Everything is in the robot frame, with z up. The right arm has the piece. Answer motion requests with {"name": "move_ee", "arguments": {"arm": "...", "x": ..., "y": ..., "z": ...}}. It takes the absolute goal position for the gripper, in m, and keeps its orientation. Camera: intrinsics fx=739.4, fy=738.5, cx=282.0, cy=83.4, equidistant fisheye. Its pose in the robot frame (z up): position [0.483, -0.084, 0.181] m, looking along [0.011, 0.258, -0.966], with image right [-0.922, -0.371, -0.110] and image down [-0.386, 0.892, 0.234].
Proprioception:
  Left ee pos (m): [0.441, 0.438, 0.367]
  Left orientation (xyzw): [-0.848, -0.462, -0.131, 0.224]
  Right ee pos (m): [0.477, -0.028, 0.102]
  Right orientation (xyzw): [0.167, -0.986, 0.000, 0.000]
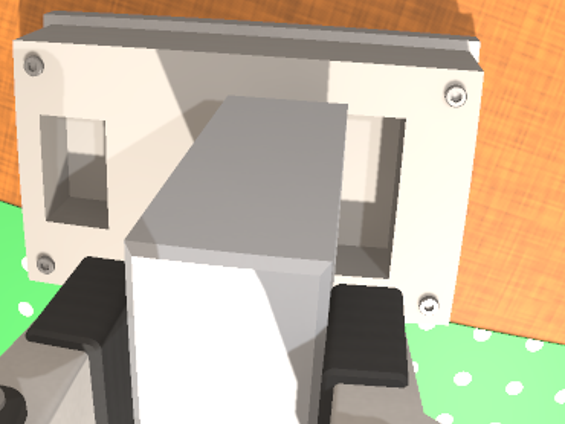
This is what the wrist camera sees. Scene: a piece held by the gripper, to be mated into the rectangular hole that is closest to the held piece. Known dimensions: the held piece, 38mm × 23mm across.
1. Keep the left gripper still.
{"name": "move_ee", "arguments": {"arm": "left", "x": 0.441, "y": 0.438, "z": 0.367}}
